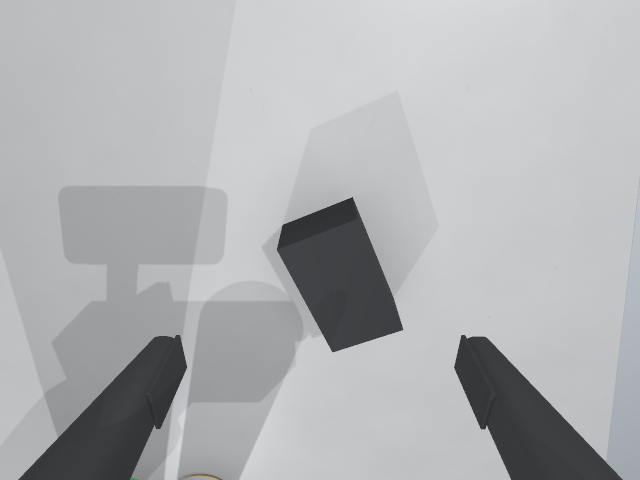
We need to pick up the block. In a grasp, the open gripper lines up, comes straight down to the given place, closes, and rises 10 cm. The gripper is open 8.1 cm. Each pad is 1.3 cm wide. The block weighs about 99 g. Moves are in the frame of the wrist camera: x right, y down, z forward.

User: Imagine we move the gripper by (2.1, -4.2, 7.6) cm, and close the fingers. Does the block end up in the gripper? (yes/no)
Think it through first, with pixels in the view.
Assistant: Open fingertips: (281, 221) and (440, 221)
Their height above the table: 2.9 cm
Way in: clear.
The fingers overlap it by 0.3 cm from their tips.
They meet a corner or a slope.
That's too steep for friction to hold.
Answer: no

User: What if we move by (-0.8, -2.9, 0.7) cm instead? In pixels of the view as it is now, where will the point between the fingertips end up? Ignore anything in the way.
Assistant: (294, 253)
